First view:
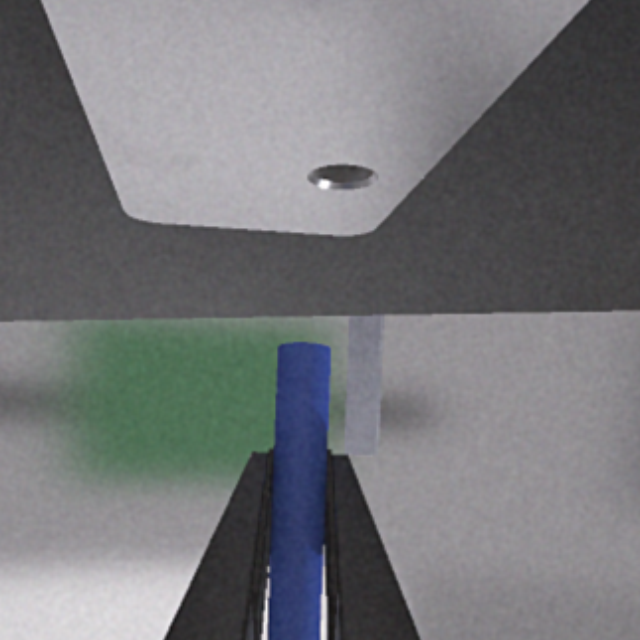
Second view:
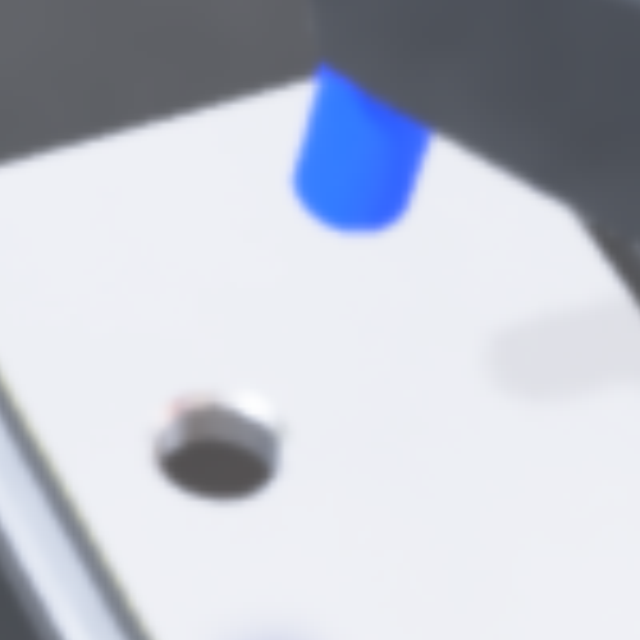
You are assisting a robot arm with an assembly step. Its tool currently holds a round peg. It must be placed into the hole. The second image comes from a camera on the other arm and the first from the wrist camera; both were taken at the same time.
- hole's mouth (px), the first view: [342, 177]
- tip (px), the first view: [304, 348]
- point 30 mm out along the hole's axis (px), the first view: [336, 340]
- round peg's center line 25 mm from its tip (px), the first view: [299, 484]
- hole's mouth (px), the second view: [219, 444]
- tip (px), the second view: [352, 186]
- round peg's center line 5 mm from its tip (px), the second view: [364, 144]
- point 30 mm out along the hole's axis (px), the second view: [252, 194]
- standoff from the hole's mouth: 32 mm
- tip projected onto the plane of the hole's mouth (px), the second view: [307, 455]
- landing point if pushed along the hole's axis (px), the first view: [310, 166]
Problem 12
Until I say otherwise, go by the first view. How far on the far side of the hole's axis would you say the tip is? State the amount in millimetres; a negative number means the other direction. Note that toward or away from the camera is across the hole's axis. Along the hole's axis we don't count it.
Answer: -5
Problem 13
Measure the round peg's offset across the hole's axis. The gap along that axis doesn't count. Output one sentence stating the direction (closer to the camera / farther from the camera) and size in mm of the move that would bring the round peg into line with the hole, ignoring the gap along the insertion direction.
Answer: Move it 5 mm farther from the camera.
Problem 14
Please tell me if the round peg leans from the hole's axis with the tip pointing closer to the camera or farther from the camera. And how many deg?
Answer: 7 deg farther
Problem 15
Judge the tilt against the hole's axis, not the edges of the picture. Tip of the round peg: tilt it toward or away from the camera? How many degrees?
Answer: Toward, 7°
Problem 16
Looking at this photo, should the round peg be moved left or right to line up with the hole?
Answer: It should be moved right.
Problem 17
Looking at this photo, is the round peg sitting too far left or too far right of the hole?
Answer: It's sitting too far left.
